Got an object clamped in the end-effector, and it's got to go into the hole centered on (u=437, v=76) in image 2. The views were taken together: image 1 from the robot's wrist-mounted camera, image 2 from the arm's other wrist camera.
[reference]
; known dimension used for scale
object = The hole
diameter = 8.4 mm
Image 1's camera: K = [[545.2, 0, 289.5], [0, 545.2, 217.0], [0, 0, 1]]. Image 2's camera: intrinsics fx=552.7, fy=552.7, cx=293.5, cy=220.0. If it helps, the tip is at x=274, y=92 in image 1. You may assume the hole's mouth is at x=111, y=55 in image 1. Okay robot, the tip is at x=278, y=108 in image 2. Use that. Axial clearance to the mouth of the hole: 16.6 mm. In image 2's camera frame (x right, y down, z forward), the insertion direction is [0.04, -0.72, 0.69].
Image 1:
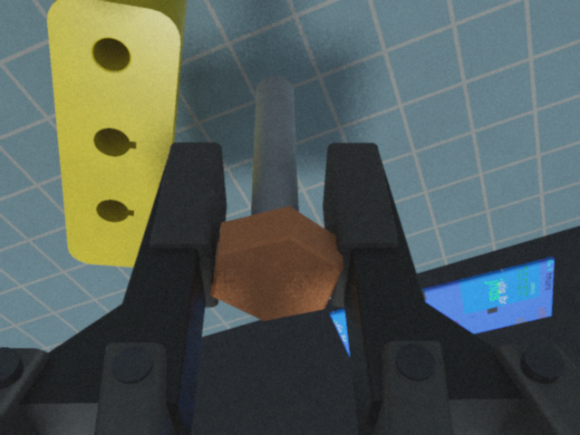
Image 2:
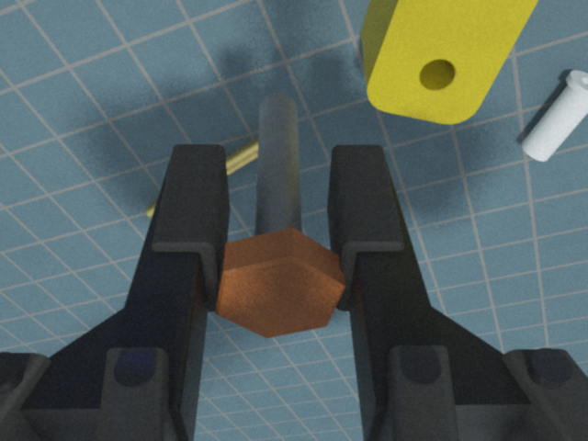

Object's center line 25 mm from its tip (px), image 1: x=275, y=168
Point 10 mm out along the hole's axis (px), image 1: x=104, y=78
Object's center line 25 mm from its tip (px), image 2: x=278, y=185
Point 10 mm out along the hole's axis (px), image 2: x=443, y=100
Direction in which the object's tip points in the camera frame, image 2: [-0.02, -0.71, 0.70]
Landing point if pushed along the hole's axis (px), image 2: x=282, y=68
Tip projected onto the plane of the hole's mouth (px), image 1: x=270, y=54

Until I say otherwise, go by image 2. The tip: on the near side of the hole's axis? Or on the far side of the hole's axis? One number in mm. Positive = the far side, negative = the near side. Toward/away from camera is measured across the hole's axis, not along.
-7.3

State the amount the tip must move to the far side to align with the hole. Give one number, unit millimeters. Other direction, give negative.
7.3

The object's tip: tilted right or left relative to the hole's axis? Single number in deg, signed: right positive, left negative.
-3

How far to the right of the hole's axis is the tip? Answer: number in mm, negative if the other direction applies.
-36.1

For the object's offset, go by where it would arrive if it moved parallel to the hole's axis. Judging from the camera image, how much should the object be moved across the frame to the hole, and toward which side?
36.1 mm toward the right
